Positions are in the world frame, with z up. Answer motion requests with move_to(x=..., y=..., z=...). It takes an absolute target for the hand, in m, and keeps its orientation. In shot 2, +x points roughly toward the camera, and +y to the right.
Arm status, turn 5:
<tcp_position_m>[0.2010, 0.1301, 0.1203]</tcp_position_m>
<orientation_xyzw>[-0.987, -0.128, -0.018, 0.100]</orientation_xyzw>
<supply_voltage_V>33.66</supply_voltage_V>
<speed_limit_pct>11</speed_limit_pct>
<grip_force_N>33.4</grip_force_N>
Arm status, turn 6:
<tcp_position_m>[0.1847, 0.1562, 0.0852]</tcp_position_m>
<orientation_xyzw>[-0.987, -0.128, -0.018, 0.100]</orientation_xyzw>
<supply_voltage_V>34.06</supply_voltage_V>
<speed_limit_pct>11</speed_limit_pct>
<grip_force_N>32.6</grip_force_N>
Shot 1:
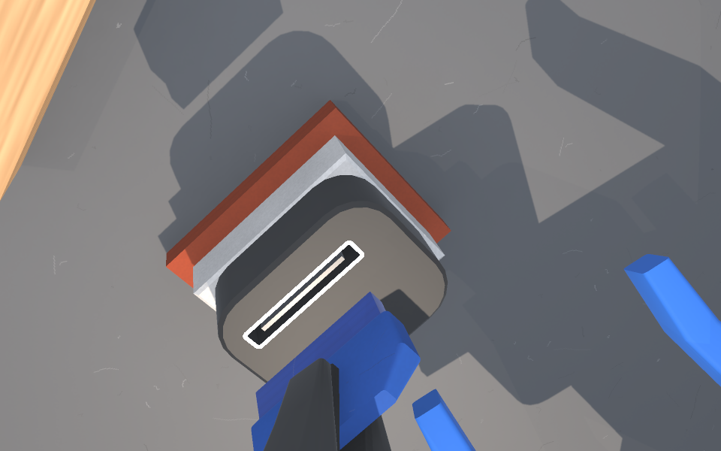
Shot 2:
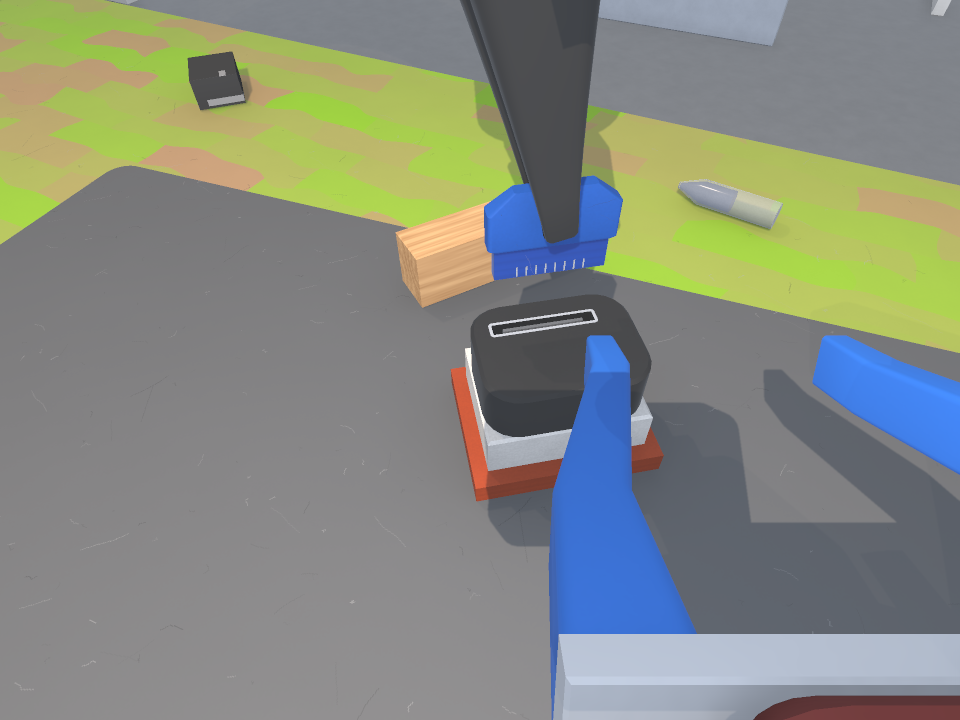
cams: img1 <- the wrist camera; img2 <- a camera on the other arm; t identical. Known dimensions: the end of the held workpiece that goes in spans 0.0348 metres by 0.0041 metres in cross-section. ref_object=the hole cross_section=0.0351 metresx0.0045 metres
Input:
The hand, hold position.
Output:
move_to(x=0.1847, y=0.1562, z=0.0852)
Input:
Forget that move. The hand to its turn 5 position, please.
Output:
move_to(x=0.2010, y=0.1301, z=0.1203)
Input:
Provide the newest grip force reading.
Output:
32.6 N
